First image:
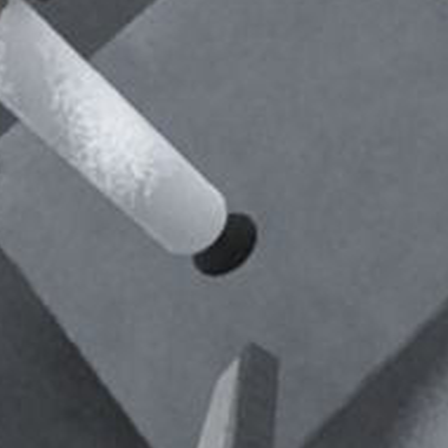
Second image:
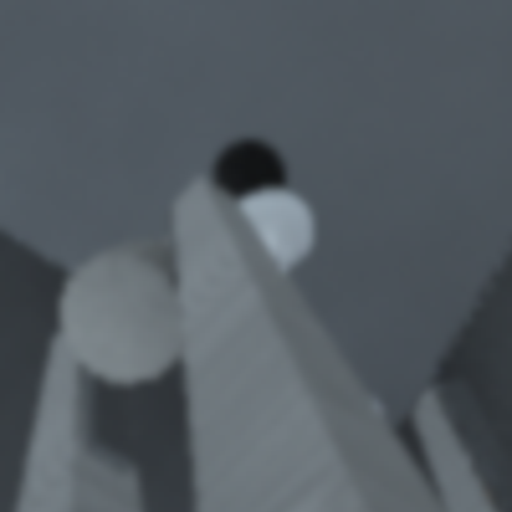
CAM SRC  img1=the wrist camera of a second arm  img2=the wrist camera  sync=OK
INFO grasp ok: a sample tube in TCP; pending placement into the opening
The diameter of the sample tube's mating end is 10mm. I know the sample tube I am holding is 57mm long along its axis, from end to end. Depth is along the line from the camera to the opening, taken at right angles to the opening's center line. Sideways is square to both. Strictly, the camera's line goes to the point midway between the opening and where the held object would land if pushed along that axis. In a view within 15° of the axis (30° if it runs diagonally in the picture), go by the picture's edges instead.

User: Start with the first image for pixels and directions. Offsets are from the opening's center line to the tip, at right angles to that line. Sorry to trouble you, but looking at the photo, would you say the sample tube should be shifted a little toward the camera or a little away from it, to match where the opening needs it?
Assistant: away

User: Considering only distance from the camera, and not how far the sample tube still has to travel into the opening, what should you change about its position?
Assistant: Move it farther from the camera

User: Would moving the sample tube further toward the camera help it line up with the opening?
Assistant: No

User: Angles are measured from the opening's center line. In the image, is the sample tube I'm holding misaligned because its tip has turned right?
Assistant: Yes

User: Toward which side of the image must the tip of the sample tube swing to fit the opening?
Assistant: Left

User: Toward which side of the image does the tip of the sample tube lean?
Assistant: Right
